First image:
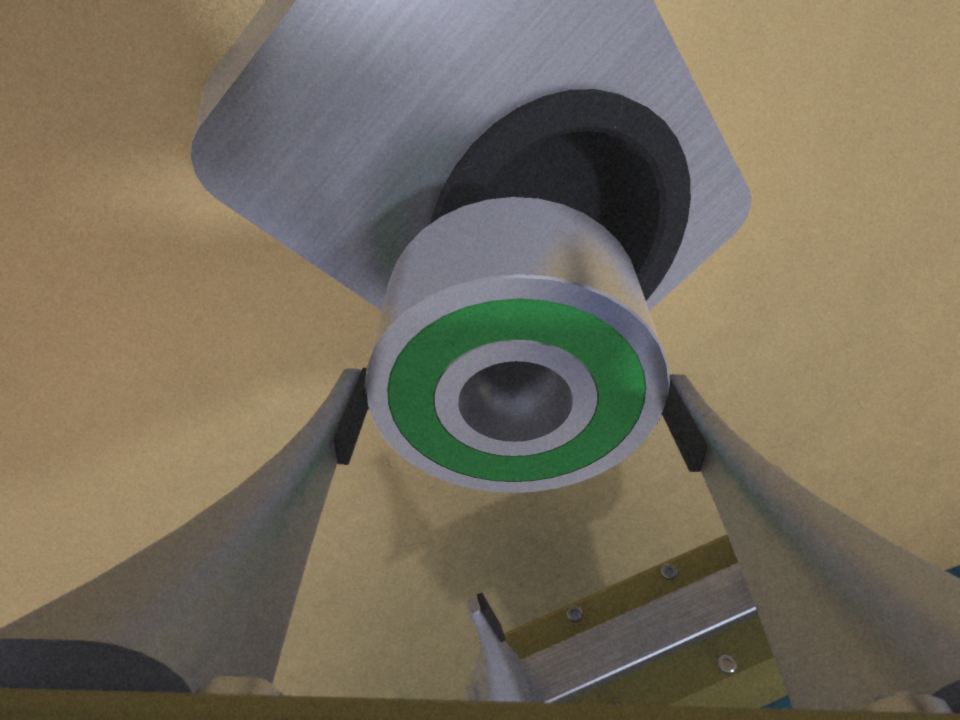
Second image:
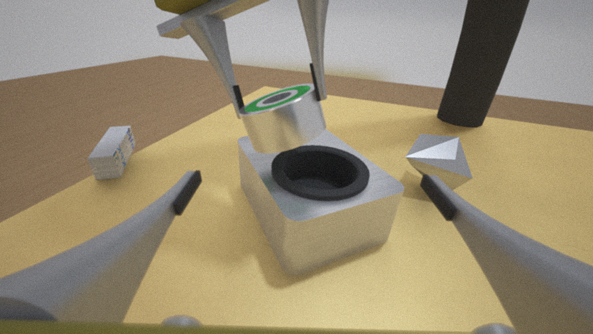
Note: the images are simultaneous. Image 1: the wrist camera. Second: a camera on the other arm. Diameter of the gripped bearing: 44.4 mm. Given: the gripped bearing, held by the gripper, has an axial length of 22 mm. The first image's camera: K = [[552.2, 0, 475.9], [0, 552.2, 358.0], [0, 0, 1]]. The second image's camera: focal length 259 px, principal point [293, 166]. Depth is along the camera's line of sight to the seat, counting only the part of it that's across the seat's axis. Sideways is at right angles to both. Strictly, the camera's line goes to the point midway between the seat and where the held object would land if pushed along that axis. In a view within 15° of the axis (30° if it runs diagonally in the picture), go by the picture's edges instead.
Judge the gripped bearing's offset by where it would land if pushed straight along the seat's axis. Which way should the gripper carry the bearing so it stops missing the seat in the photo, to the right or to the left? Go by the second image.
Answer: It should carry it to the right.

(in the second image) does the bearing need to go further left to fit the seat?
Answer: no

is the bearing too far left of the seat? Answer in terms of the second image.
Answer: yes

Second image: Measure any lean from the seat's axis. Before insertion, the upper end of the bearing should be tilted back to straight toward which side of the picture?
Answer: Right

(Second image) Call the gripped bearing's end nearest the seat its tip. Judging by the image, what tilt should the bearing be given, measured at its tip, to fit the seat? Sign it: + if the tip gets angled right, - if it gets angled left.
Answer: -20°

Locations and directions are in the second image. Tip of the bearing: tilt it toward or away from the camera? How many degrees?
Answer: Away, 2°

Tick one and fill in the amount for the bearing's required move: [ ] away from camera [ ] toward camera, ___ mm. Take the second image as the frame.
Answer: Toward camera, 2.7 mm

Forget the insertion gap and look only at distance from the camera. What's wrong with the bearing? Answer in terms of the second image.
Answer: Too far from the camera.

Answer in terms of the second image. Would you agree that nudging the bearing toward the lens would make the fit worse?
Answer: No
